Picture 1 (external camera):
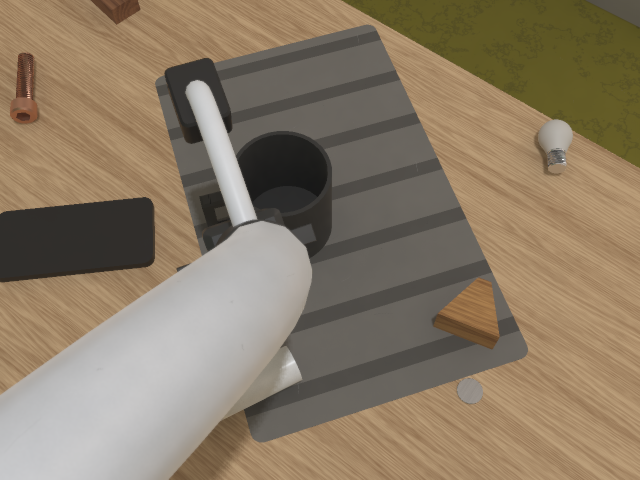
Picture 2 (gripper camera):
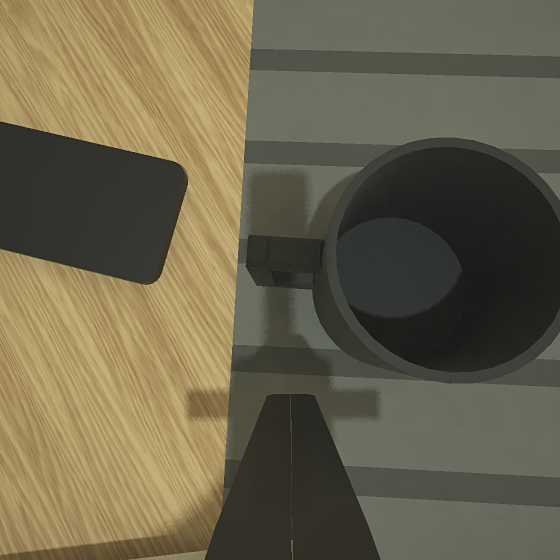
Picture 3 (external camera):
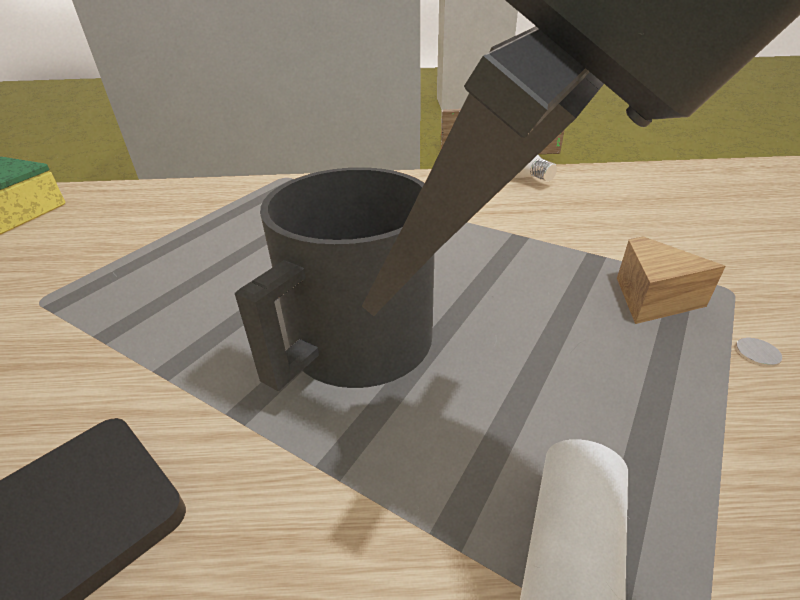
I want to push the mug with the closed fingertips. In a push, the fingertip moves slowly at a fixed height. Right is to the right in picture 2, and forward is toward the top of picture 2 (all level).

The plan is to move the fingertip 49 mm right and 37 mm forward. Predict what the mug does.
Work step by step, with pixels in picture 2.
The push goes from (290, 399) to (433, 290).
In picture 2, it goes mostly right.
The center of mass is at (395, 277). Projected to the push's height, it's at (424, 259).
The push's line passes below the center of mass.
Pushing right, below the center of mass, turns it counterclockwise.
Answer: It slides, and turns counterclockwise by about 25° (seen from above).

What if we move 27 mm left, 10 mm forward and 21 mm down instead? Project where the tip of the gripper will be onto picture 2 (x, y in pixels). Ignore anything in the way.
(220, 366)

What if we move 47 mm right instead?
(433, 399)

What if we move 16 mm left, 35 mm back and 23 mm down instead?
(249, 486)

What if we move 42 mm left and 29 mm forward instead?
(169, 313)
